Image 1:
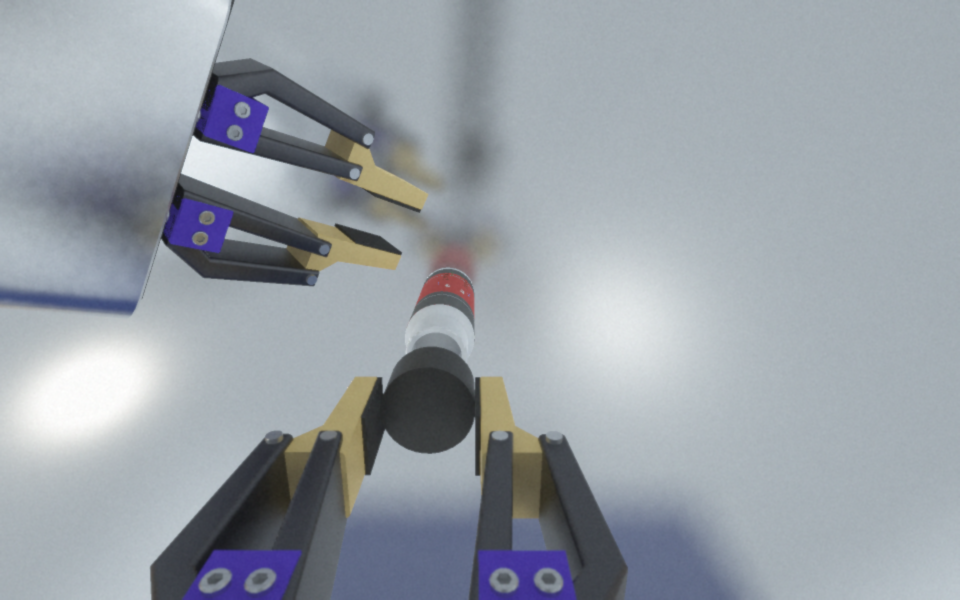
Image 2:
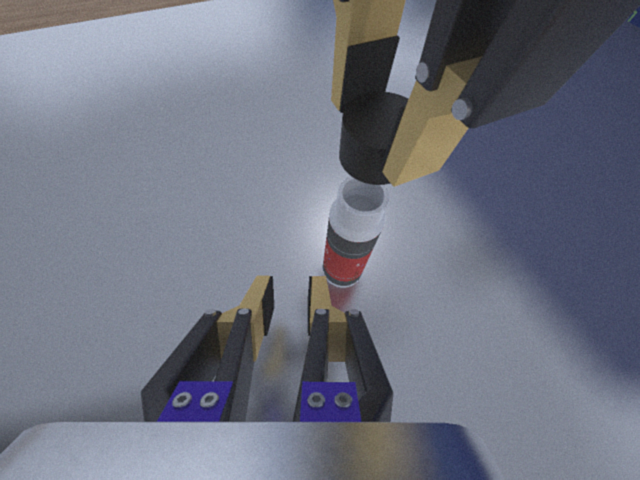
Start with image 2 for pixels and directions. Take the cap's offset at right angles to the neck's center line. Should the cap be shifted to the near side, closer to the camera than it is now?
Yes
